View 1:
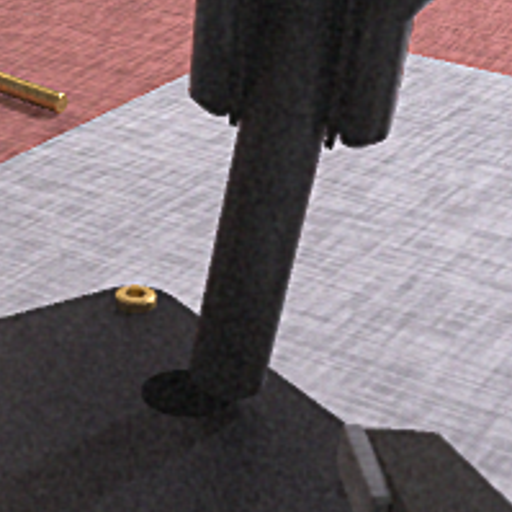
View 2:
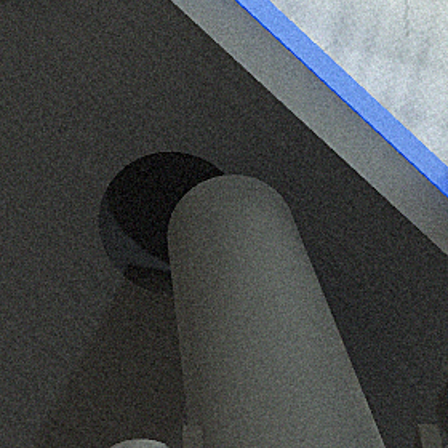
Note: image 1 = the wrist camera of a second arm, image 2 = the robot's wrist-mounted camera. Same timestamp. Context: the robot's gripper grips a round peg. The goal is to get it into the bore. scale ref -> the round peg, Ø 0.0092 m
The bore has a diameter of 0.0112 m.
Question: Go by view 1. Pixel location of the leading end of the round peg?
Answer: [224, 383]

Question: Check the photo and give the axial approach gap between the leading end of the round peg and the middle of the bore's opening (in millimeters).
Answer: 2 mm

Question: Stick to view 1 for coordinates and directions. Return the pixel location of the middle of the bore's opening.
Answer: [186, 393]

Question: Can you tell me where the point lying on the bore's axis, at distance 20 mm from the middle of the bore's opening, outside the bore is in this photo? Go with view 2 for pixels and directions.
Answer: [133, 310]

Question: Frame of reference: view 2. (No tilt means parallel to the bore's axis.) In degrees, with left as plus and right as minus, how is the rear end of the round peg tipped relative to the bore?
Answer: -10°

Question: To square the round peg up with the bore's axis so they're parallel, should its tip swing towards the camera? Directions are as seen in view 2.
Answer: no

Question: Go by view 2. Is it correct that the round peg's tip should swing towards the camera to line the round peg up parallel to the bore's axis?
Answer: no

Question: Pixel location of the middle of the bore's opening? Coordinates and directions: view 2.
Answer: [171, 224]

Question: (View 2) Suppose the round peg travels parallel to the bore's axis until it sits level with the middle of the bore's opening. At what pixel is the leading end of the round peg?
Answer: [231, 222]

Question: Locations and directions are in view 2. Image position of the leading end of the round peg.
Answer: [229, 229]

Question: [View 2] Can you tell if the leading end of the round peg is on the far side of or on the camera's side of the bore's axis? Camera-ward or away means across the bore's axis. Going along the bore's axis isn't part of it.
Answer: camera's side

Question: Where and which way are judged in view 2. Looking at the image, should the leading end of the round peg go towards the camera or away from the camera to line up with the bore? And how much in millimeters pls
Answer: away, 2 mm

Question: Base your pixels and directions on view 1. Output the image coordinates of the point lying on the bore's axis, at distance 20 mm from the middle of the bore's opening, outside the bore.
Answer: [192, 243]

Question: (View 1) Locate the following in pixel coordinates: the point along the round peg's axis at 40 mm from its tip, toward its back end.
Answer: [291, 86]

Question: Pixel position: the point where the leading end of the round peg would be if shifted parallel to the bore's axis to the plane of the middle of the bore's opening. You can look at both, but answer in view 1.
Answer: [223, 397]
